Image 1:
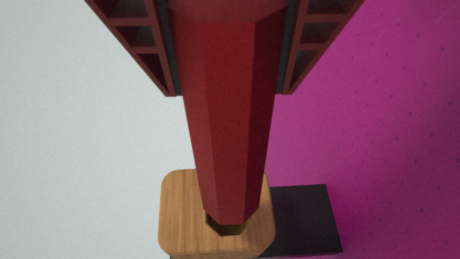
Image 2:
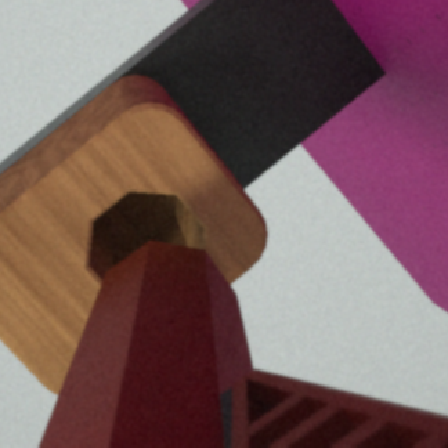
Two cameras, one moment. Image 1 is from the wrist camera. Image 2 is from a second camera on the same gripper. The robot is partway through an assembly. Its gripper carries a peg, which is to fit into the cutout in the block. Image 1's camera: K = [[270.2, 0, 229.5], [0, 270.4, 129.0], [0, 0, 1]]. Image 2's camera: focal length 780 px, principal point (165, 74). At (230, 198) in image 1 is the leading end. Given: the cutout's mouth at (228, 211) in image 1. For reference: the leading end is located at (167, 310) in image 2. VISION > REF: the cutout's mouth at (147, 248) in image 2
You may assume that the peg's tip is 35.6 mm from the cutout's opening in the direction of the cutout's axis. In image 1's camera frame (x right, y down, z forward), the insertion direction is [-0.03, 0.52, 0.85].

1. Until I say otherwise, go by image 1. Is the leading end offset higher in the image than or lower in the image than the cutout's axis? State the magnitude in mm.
Lower, 1.7 mm
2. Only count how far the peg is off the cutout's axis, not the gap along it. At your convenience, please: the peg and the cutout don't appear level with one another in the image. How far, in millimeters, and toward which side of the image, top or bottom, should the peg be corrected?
Toward the top, 1.7 mm
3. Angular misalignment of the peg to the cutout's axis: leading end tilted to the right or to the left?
Right
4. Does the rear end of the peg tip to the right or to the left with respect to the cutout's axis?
Left
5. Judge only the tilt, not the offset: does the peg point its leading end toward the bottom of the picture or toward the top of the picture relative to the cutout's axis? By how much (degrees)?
Down, 11.2 deg
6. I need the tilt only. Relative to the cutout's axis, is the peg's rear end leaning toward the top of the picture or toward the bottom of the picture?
Up
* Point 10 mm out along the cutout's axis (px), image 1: (229, 207)
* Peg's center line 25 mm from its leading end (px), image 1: (230, 173)
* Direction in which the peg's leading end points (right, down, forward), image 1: [0.01, 0.68, 0.74]
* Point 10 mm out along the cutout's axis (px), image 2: (150, 262)
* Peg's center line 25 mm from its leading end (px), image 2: (164, 349)
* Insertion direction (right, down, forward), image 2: [-0.12, -0.14, 0.98]
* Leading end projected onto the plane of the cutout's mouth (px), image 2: (151, 252)
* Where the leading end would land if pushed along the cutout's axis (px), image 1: (229, 214)
